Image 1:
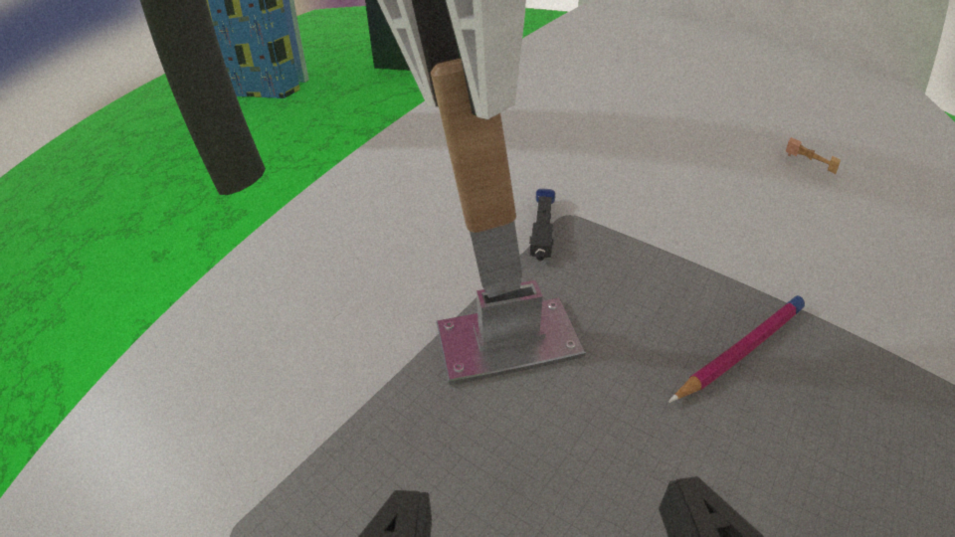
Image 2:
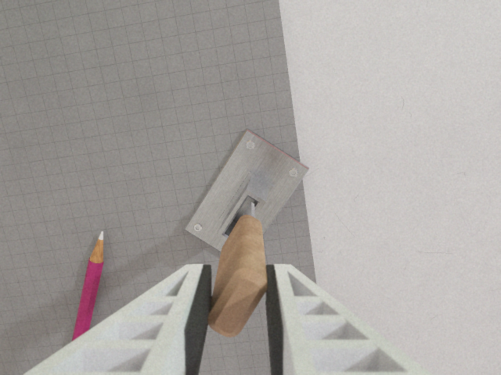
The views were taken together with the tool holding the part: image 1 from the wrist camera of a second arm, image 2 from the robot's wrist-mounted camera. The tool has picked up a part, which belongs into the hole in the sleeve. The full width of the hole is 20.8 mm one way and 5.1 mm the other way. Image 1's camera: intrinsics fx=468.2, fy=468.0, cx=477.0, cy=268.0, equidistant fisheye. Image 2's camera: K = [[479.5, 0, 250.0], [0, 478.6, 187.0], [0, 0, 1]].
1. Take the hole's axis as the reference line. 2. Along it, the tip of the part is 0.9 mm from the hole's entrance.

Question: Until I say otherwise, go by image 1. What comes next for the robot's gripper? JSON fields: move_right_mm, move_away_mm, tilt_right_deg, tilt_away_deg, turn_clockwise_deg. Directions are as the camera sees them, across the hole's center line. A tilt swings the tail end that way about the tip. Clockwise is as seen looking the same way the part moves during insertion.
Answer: {"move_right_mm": 2.1, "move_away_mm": 0.5, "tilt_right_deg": 7, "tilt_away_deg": 0, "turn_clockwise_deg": 2}
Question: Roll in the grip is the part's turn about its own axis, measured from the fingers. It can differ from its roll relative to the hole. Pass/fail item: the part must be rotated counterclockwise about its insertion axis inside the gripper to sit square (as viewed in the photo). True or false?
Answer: True
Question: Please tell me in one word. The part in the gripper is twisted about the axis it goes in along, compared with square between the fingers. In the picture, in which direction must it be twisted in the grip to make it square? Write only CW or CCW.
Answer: CCW
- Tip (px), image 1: (504, 292)
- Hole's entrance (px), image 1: (509, 293)
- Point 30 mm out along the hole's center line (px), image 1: (509, 236)
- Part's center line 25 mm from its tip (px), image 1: (495, 246)
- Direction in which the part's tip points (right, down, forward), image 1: [0.17, 0.74, 0.65]
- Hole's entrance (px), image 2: (240, 218)
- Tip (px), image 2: (243, 215)
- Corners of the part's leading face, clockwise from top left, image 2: (250, 202), (251, 203), (236, 228), (234, 228)
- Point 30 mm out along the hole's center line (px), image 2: (231, 243)
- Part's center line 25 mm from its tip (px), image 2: (242, 230)
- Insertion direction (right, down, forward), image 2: [0.09, -0.25, 0.96]
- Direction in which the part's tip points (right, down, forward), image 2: [0.00, -0.17, 0.99]
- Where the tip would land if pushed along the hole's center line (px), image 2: (243, 215)
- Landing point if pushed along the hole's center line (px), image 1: (504, 294)
